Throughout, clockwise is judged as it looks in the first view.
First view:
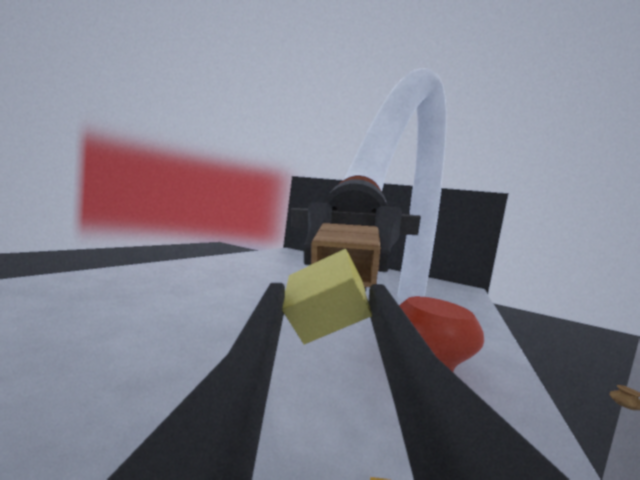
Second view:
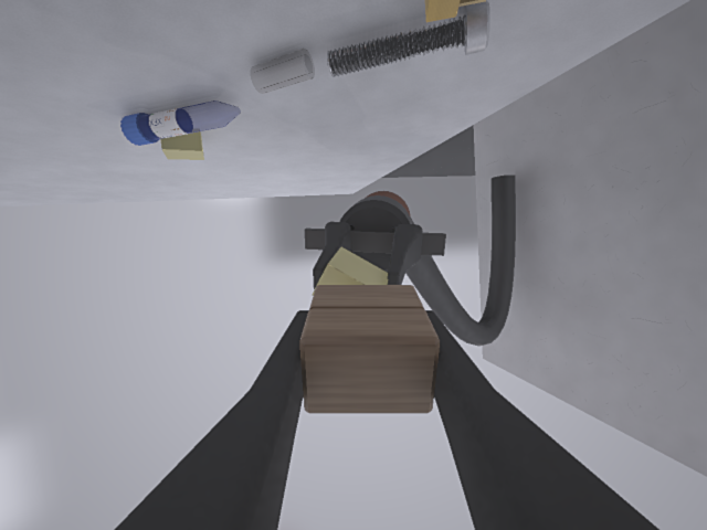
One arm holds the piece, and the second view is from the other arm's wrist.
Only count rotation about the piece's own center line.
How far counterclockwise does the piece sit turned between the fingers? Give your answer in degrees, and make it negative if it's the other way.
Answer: 28

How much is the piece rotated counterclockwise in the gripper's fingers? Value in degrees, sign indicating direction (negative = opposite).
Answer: 28

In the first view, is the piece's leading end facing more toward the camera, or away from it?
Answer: Away
